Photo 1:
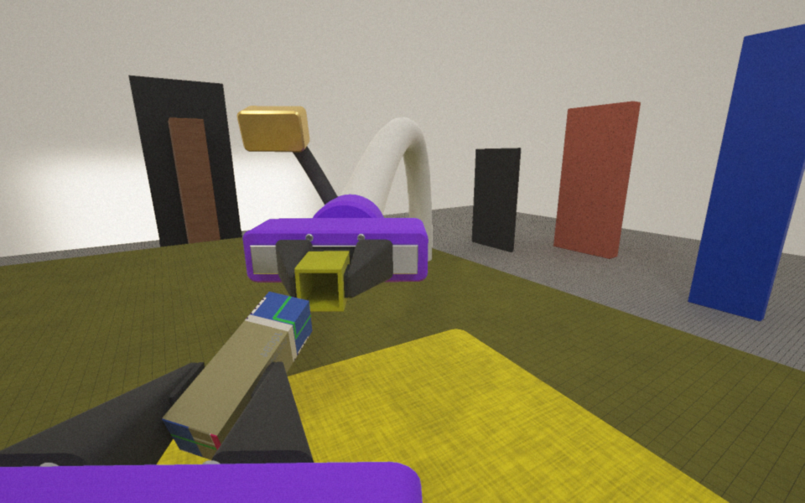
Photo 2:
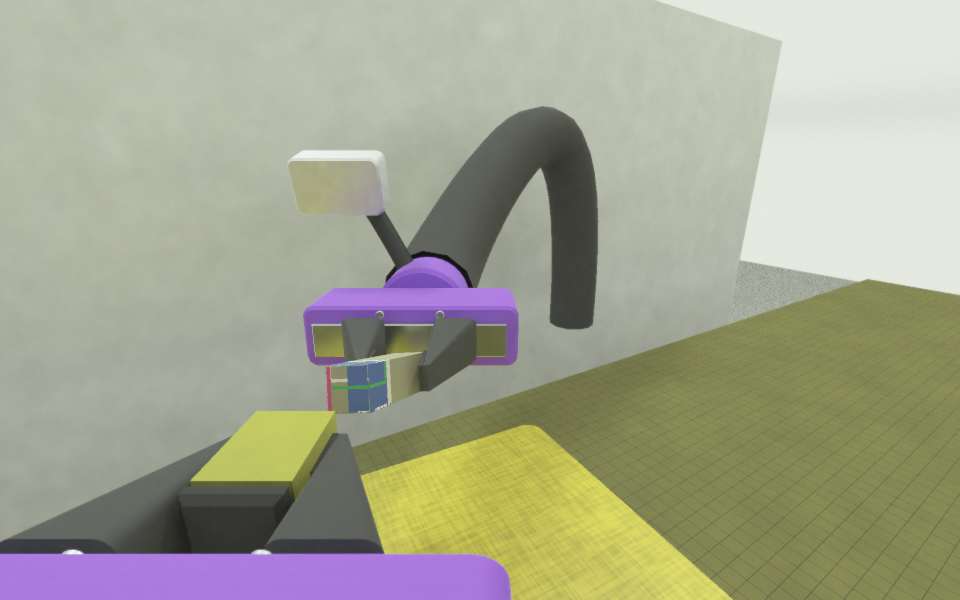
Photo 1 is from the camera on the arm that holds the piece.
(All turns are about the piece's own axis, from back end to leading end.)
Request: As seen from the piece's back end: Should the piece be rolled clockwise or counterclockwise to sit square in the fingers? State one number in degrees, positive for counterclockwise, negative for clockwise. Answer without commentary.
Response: 4

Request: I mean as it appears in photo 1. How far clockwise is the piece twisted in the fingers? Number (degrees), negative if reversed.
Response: 4

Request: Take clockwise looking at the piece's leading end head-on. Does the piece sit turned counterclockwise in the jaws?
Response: yes

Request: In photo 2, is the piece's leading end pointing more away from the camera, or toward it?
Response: toward
